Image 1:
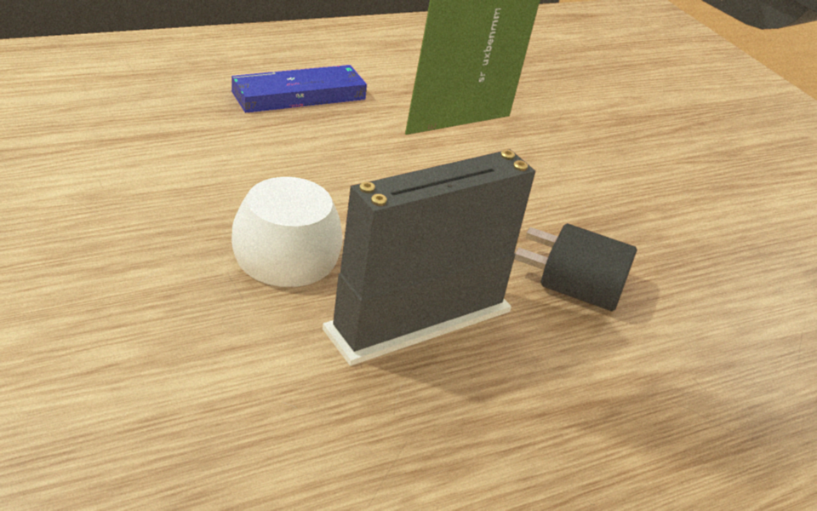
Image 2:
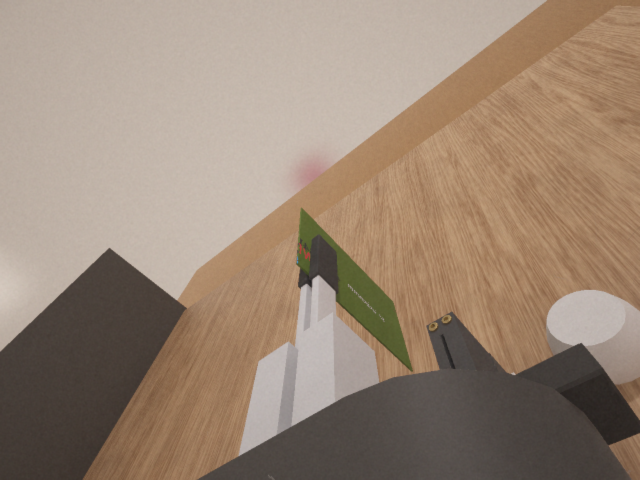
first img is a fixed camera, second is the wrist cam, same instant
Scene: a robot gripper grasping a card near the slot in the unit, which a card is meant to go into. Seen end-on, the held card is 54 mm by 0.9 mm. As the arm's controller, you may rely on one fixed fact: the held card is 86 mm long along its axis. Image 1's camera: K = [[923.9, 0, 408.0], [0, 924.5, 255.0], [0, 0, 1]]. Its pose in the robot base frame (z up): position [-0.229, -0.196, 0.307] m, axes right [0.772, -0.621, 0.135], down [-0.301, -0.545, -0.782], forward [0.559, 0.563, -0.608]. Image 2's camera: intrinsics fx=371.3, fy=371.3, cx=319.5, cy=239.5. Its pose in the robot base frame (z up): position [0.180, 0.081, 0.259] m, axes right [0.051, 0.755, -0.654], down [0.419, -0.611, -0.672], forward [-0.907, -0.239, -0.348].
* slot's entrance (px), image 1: [444, 181]
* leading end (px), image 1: [459, 125]
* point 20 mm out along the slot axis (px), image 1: [451, 142]
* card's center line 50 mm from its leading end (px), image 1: [485, 9]
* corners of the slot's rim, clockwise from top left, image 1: [390, 192], [492, 168], [494, 170], [393, 195]
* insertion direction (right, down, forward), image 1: [-0.14, 0.78, 0.61]
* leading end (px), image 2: [401, 333]
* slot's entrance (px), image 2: [453, 368]
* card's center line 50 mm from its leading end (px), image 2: [346, 278]
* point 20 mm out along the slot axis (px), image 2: [434, 348]
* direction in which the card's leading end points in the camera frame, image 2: [0.65, 0.65, 0.39]
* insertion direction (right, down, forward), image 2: [0.65, 0.67, 0.35]
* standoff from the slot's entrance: 35.4 mm
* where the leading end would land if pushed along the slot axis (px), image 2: [435, 367]
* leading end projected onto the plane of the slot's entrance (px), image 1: [445, 196]

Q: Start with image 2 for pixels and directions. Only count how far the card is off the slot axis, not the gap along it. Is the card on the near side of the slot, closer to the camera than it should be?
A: No

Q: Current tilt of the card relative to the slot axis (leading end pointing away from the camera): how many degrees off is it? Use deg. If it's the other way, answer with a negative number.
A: 2

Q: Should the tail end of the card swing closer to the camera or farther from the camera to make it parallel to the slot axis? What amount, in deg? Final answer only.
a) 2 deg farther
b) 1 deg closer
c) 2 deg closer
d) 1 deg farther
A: a

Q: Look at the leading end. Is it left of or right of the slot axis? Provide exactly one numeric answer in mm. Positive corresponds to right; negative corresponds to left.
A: -6.9

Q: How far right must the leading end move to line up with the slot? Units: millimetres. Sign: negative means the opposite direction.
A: 6.9

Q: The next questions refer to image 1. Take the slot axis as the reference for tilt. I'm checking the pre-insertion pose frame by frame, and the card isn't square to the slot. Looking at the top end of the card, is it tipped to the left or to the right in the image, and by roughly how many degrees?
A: To the right, about 2°

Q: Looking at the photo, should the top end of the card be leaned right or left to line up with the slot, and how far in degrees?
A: Left, 2°

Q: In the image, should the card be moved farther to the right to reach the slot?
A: No

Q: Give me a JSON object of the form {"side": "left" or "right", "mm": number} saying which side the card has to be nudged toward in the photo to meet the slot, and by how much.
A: {"side": "left", "mm": 1.6}
